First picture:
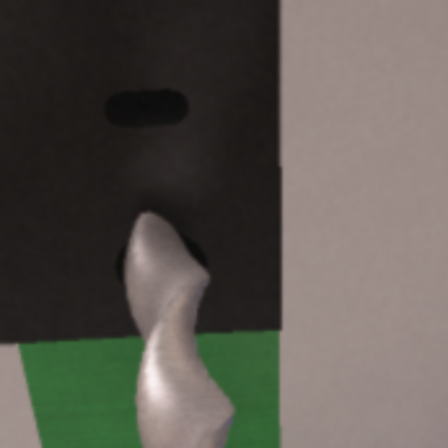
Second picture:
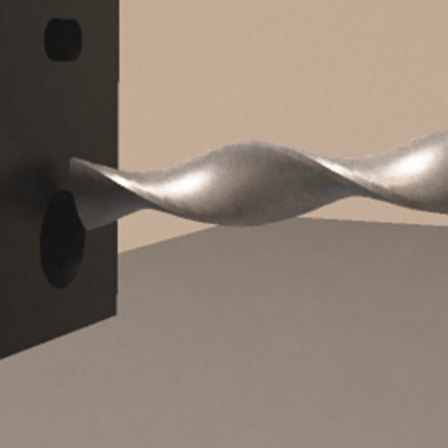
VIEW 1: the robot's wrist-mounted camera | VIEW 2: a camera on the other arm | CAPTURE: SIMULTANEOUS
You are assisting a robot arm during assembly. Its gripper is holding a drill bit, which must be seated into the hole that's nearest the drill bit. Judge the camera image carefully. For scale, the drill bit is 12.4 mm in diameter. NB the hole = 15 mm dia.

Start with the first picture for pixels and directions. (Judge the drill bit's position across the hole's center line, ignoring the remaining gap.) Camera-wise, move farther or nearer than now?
Farther
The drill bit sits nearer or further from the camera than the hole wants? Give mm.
Nearer, 7 mm.
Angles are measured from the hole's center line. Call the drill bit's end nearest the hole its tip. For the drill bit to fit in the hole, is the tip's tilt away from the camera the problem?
Yes
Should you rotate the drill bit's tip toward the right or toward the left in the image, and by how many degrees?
Toward the right, 5°
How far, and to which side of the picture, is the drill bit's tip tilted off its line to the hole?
5° to the left
